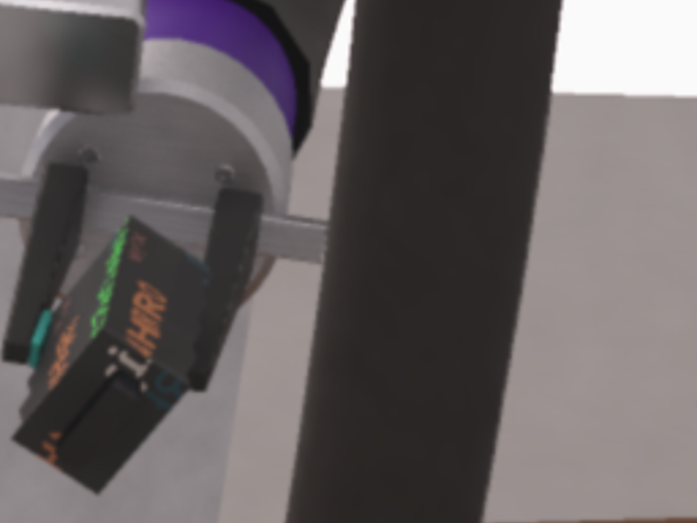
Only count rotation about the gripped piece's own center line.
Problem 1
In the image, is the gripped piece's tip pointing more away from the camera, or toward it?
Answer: toward
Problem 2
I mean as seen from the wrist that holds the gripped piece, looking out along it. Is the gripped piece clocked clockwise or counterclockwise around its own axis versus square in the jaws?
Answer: counterclockwise
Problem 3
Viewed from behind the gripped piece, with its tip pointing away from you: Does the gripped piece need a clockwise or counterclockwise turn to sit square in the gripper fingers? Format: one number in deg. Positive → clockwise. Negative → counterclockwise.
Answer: 28
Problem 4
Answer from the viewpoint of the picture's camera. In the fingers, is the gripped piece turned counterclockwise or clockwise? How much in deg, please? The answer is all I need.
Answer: clockwise, 28°
